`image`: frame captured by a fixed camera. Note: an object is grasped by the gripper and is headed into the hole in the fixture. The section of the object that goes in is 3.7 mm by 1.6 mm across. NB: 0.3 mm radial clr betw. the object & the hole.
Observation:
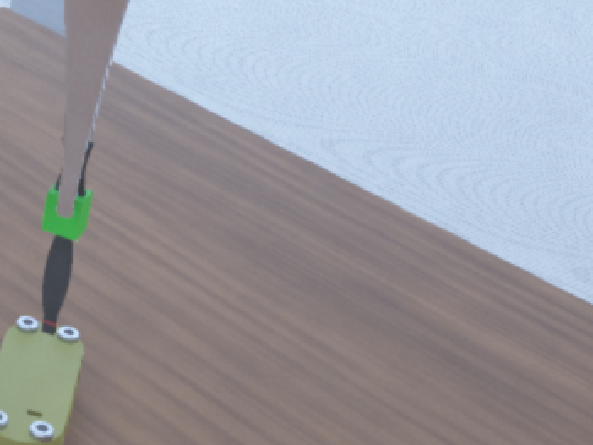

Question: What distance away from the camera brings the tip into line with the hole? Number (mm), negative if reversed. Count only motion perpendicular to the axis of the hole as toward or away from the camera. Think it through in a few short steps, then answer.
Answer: Tip at (48, 332), hole at (34, 413)
Gap along the axis ≈ 25.5 mm
Pushed straight in, it lands at (35, 411)
Its miss has a component of 2.4 px away from the camera
Scale that way ≈ 2.1 px/mm
Offset = 2.4 / 2.1 = 1.1 mm
=> -1.1

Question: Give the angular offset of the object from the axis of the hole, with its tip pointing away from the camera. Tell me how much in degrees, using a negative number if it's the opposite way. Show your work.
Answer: If it were straight, the object would be seen about 59° from end-on
It's seen about 60° from end-on
Its top leans 60 - 59 = 1° away from the camera, so its tip points towards the camera
=> -1

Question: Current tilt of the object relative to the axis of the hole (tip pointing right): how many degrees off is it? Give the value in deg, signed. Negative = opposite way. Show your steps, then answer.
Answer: Tip at (48, 332)
30 mm back along its center line: (63, 234)
If it were straight, that would be at (64, 235)
The difference has a component of 0.8 px left
At about 3.79 px/mm, that's 0.8 / 3.79 = 0.2 mm
Its top leans asin(0.2 / 30) = 0° that way
=> 0
